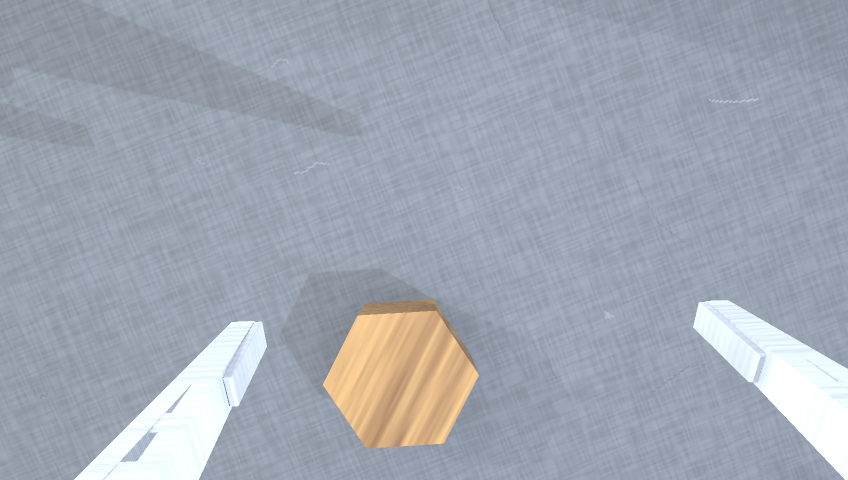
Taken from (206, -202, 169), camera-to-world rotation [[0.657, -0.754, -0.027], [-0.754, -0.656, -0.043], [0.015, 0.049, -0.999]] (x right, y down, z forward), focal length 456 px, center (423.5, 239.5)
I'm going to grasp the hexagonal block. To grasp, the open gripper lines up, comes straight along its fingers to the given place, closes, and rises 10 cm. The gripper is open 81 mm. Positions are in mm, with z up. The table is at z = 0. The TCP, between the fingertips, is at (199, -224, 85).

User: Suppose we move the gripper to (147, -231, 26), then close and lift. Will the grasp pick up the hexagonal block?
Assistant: No.

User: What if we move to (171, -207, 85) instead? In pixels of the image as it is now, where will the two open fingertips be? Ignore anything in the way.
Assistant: (95, 387) and (527, 367)

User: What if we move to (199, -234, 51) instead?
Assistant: (336, 324) and (643, 310)
